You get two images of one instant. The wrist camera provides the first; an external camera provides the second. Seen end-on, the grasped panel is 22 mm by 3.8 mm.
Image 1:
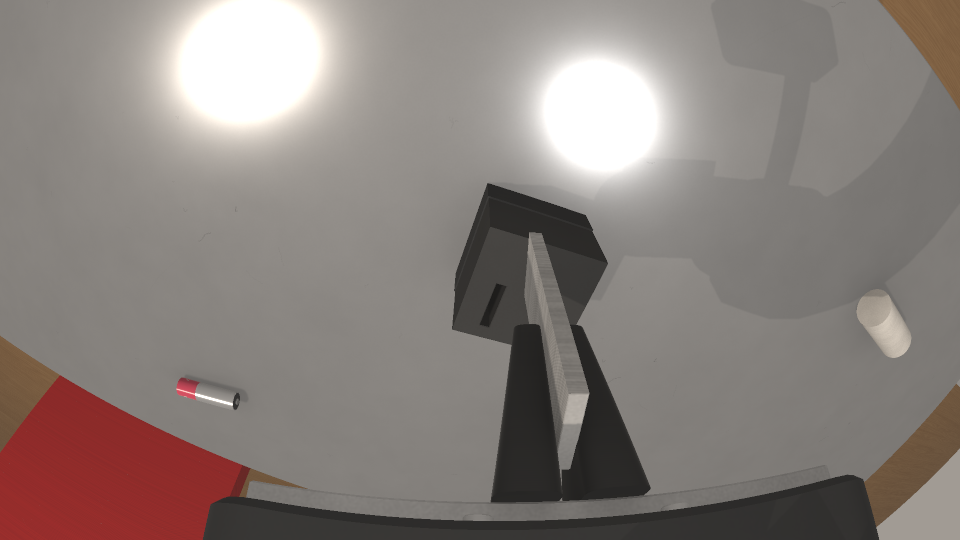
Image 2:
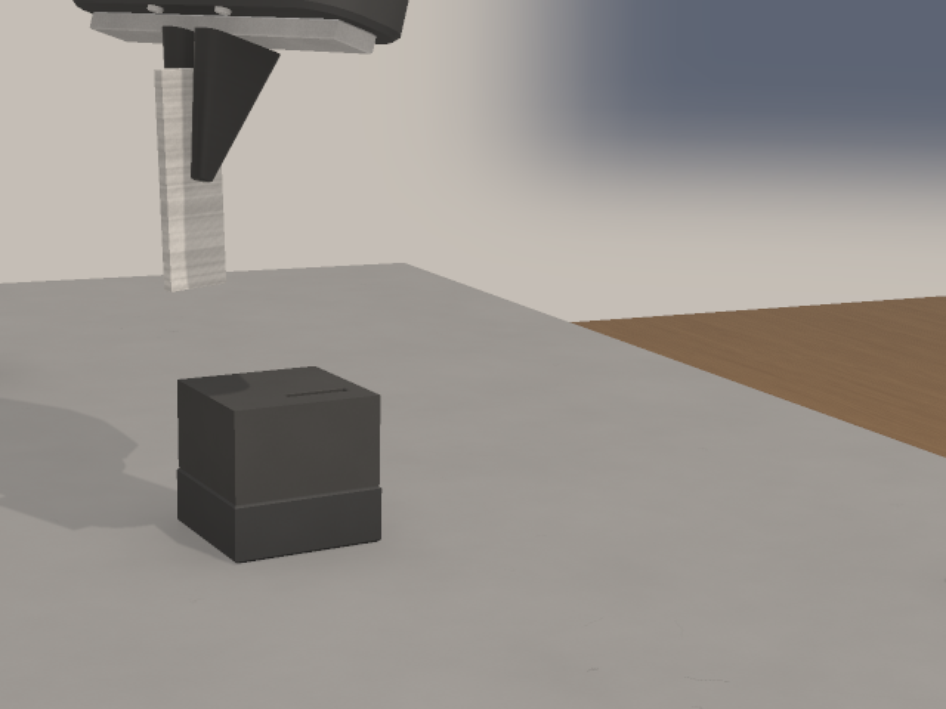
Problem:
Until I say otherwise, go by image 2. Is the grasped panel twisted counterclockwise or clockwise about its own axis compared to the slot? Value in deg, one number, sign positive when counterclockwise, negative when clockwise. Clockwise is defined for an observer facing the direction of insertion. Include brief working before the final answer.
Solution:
Across its leading end, its midline runs from (167, 291) to (222, 282)
Matched to the slot, that would run from (163, 290) to (227, 284)
So it's rolled about 17° counterclockwise
=> 17
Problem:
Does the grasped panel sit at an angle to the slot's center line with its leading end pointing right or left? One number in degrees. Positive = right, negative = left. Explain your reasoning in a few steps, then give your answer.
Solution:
Leading end at (195, 287)
50 mm back along its center line: (189, 131)
If it were straight, that would be at (193, 131)
The difference has a component of 4.1 px left
At about 3.21 px/mm, that's 4.1 / 3.21 = 1.3 mm
Its back end leans asin(1.3 / 50) = 1° that way, so its leading end points right
=> 1
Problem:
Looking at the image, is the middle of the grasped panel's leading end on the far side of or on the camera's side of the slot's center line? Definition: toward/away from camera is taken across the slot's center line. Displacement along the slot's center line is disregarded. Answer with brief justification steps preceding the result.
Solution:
Image 2: leading end at (195, 287), slot at (316, 392)
Image 1: leading end at (532, 264), slot at (492, 306)
Let g be the gap along the axis, d the offset away from image 2's camera, and s the offset to the right in image 2
s ≈ -39.5 mm
In image 2 it looks 33.9 mm out along the axis: 0.97 g + 0.22 d + 0.01 s = 33.9
In image 1 it looks 13.0 mm across the axis (right is positive): 0.72 d - 0.69 s = 13.0
Solving: g = 39.8 mm, d = -19.8 mm
=> camera's side
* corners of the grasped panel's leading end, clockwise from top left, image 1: (529, 232), (541, 232), (535, 294), (524, 294)
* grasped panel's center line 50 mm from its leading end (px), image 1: (556, 369)
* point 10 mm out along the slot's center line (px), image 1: (493, 320)
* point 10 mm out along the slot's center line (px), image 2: (316, 363)
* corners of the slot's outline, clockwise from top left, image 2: (283, 394), (343, 387), (349, 390), (288, 396)
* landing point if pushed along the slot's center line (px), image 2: (197, 407)
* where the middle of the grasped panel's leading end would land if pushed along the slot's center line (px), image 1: (522, 215)
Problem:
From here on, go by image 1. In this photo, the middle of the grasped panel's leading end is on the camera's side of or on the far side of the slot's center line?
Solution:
camera's side
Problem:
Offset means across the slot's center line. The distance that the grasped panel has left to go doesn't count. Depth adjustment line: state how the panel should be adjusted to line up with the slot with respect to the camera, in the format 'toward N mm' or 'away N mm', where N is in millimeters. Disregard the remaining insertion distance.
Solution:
away 41.3 mm
